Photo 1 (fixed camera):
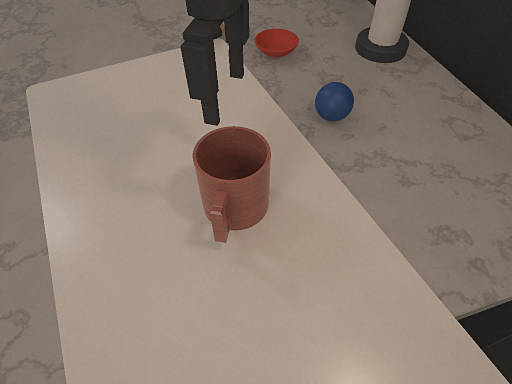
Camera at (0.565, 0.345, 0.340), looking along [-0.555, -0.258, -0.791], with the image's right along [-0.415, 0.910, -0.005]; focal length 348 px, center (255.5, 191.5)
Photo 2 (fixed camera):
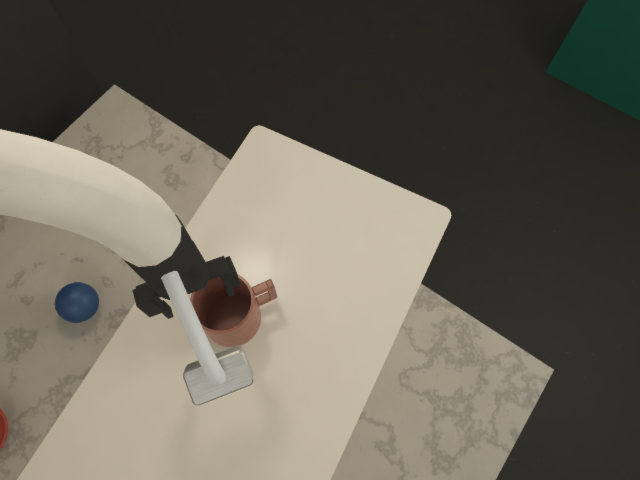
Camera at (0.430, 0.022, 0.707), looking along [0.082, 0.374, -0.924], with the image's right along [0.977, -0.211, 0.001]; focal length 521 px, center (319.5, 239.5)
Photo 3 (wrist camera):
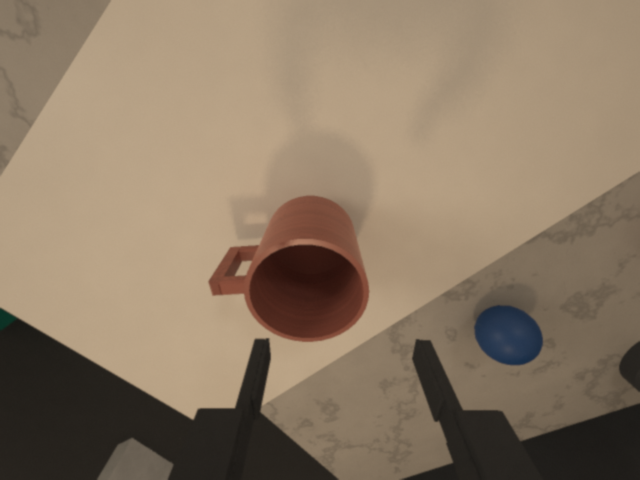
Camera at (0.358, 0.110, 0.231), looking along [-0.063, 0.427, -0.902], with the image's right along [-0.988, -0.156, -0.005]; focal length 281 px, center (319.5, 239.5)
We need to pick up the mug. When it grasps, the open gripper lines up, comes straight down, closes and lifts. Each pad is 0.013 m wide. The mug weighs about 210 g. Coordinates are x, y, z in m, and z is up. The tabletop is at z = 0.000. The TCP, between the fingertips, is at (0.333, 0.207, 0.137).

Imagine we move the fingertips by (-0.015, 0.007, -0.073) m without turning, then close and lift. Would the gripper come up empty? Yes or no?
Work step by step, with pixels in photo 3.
Open fingertips: (308, 276) and (401, 277)
Their height above the table: 0.064 m
Way in: clear.
The fingers overlap it by 0.022 m from their tips.
Width at the pads: 0.003 m
Once gripped, the pads press on it head-on.
Weight: about 210 g
Center of mass: (301, 257), 0.044 m horizontally from the middle of where it's gripped
The pads can hold that.
Answer: No

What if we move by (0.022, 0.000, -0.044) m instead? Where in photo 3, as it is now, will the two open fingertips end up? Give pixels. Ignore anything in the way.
(245, 285) and (355, 286)

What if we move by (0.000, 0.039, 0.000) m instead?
(264, 403) and (390, 404)
